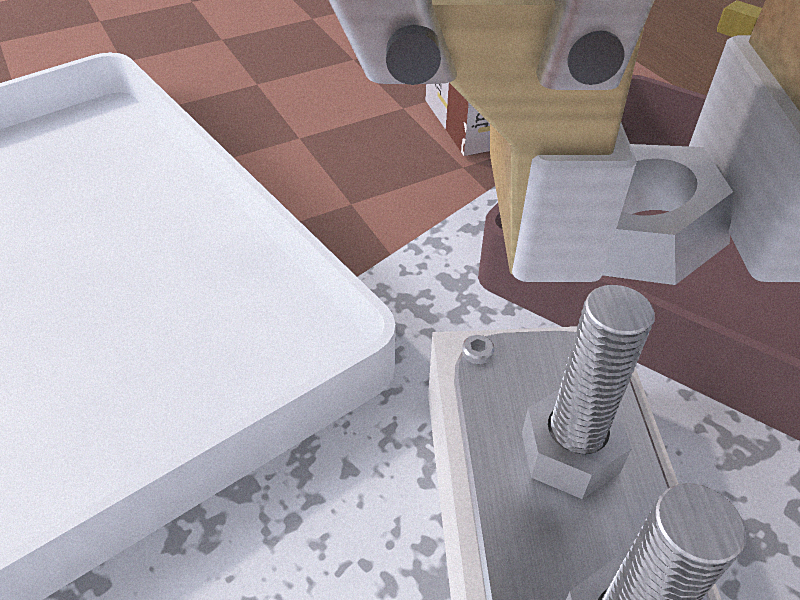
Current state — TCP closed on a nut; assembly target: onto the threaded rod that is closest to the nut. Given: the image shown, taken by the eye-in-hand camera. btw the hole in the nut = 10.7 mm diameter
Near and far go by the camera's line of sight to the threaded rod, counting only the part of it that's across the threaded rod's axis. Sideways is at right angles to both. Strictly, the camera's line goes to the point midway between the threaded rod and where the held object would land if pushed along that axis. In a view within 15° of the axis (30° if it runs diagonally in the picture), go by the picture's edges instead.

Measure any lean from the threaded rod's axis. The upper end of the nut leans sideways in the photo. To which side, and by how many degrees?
Left, 15°

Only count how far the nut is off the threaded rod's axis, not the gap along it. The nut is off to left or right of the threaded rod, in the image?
Right

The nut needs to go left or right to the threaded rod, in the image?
Left
